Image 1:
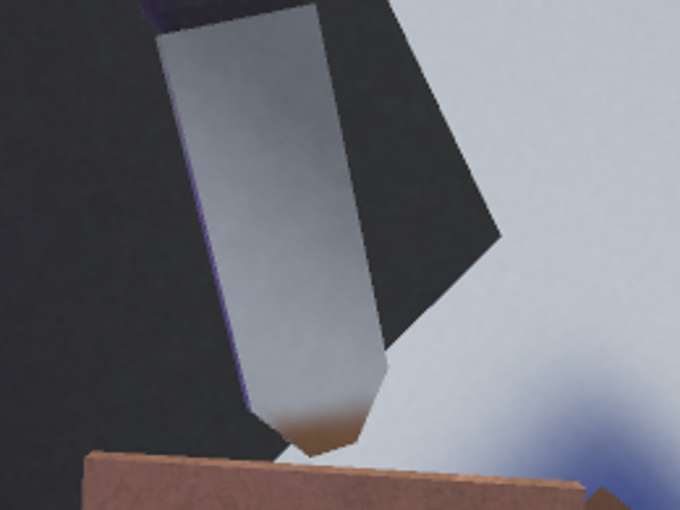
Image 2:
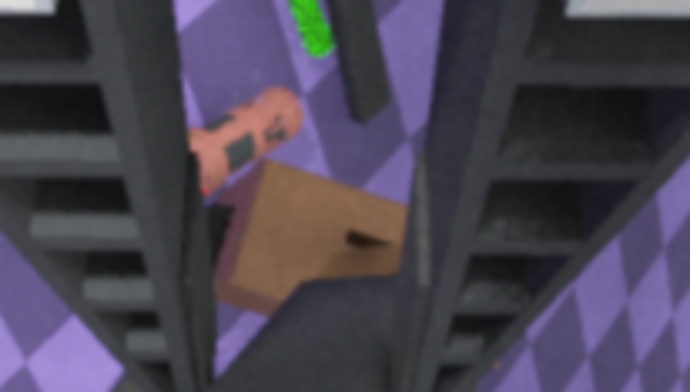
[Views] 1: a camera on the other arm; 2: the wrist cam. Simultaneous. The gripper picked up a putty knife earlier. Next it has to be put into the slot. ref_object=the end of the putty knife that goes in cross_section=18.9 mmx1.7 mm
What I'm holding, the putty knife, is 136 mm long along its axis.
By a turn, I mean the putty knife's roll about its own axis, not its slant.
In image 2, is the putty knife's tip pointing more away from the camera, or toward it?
away
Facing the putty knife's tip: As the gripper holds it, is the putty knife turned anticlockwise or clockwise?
clockwise
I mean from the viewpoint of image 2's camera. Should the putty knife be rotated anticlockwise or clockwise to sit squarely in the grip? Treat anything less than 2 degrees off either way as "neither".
clockwise
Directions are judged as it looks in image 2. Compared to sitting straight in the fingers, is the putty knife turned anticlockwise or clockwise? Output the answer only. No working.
anticlockwise
